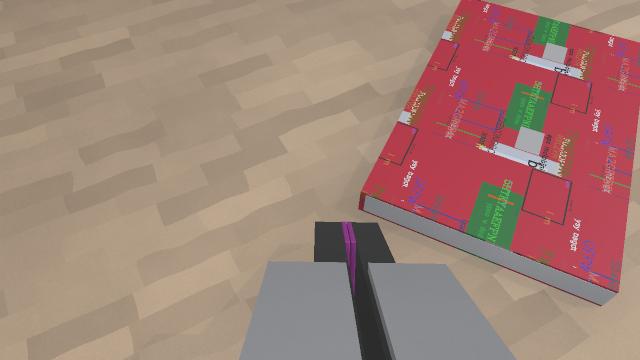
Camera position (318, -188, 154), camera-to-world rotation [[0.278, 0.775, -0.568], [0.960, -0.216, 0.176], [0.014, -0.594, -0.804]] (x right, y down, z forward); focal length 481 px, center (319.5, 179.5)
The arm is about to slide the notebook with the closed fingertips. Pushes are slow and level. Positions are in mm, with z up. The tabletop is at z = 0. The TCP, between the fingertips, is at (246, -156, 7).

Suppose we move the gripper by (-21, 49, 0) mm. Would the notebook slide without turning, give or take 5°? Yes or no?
Yes

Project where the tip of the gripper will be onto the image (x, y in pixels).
(448, 172)

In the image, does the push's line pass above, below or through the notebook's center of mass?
Through it

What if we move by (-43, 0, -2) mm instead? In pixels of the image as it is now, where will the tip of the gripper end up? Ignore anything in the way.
(311, 159)

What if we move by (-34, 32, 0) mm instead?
(395, 155)

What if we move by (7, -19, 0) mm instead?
(295, 282)

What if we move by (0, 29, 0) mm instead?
(423, 230)

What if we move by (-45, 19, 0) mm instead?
(355, 143)

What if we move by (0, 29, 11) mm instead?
(429, 213)
